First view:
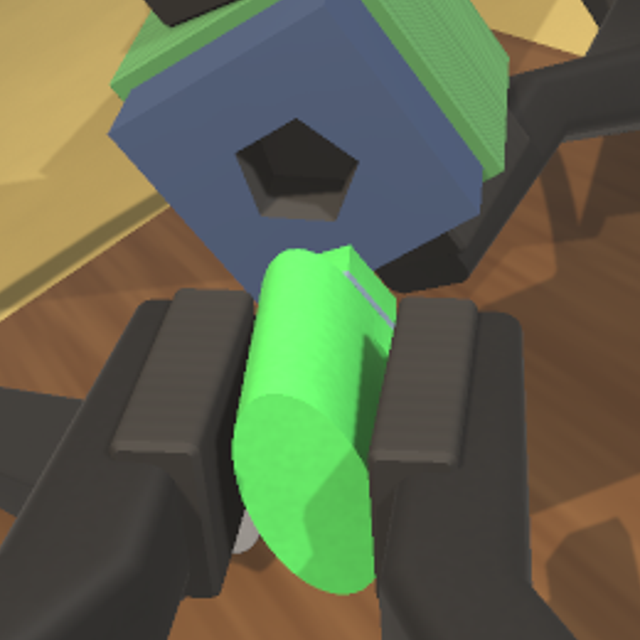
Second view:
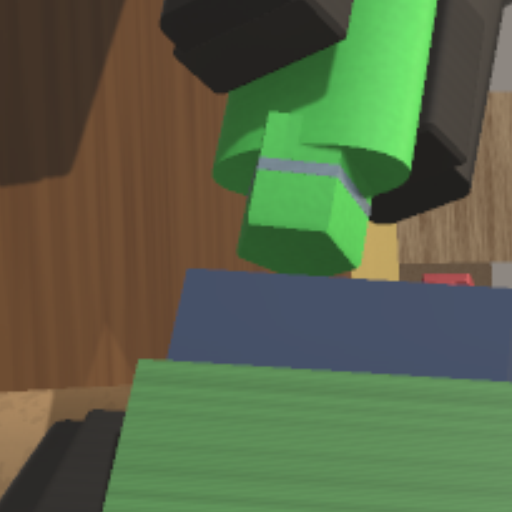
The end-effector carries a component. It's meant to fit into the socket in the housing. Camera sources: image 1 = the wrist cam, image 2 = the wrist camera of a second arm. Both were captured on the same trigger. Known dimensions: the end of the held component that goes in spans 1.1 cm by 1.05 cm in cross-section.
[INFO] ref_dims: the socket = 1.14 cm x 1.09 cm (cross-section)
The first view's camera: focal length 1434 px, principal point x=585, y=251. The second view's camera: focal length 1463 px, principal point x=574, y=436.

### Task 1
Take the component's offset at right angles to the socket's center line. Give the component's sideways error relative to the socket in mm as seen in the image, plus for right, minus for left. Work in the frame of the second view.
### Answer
-7.5 mm
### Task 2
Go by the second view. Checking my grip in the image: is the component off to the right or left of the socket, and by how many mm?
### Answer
Left, 7.5 mm
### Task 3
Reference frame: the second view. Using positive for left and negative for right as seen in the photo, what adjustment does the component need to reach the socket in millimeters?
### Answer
-7.5 mm
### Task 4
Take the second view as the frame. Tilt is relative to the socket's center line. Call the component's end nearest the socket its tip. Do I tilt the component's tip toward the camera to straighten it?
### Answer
Yes.
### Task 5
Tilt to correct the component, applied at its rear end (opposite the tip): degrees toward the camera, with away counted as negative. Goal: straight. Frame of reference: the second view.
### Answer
-6°
